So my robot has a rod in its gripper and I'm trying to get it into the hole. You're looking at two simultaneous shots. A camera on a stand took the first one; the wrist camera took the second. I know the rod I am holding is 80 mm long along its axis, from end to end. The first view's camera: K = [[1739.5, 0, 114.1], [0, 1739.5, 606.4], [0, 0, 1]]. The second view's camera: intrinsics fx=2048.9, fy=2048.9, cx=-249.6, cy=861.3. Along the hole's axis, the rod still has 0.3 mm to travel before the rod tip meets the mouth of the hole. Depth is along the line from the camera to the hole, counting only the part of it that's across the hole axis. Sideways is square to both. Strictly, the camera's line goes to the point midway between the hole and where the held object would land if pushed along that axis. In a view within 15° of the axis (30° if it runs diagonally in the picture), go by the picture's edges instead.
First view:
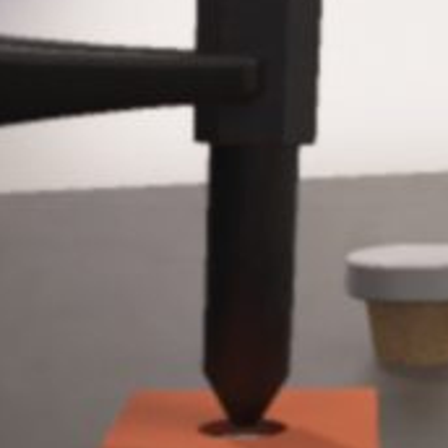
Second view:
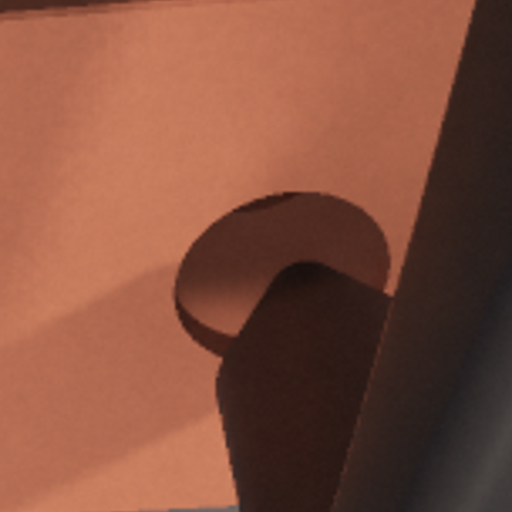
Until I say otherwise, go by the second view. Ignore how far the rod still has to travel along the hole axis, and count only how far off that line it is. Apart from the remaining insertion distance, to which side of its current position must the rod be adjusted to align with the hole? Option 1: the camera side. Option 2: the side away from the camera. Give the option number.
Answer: 1
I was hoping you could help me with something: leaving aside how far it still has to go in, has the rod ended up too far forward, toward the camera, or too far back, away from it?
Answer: back
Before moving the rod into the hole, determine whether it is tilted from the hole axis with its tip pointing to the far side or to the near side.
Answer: Near side
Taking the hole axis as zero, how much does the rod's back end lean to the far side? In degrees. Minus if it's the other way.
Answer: 3
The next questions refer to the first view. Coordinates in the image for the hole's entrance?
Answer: (242, 428)
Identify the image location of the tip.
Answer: (244, 424)
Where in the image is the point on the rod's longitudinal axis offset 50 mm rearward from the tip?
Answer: (254, 145)
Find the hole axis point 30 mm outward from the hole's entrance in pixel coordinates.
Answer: (239, 264)
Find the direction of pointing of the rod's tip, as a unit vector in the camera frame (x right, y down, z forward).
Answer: [-0.01, 0.95, 0.30]
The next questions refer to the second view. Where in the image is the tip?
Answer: (301, 285)
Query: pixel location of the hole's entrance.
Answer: (281, 281)
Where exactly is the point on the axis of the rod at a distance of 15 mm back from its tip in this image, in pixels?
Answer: (334, 420)
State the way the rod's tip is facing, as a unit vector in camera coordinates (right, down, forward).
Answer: [-0.02, -0.83, 0.56]
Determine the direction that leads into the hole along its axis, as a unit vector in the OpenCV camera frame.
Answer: [0.02, -0.81, 0.59]
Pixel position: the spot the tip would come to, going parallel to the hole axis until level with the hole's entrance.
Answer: (300, 283)
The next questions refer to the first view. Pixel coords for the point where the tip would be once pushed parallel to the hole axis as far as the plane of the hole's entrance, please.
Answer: (244, 426)
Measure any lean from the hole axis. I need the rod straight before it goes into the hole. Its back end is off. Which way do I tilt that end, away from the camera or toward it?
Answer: Toward the camera.
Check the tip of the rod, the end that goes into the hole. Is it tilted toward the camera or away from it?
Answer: Toward the camera
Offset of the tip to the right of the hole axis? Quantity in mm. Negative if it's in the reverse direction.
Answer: 0.4
